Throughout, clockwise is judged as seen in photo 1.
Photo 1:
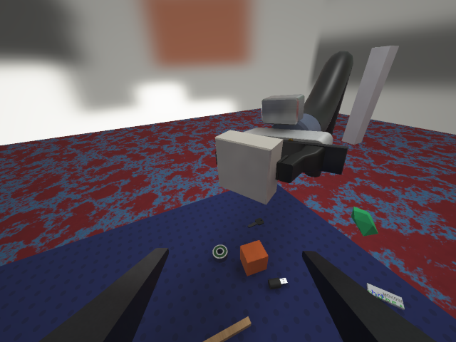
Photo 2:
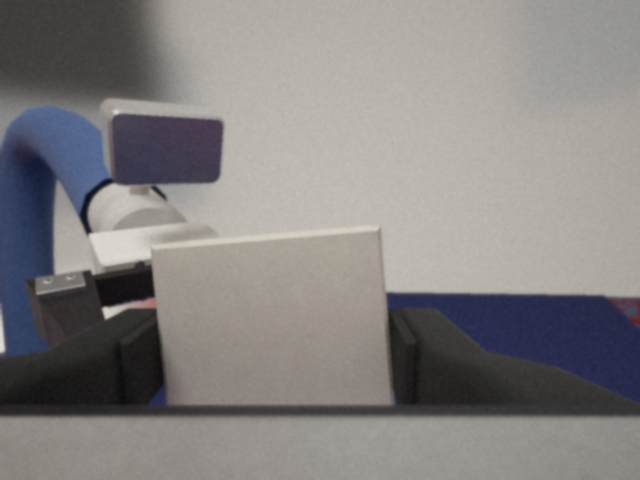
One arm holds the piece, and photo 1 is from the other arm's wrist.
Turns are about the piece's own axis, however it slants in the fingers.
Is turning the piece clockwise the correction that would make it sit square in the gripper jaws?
No
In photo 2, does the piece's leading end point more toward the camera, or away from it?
Away
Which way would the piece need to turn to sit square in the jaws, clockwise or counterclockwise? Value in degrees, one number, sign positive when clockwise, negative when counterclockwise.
-5
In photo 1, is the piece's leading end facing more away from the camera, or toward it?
Toward
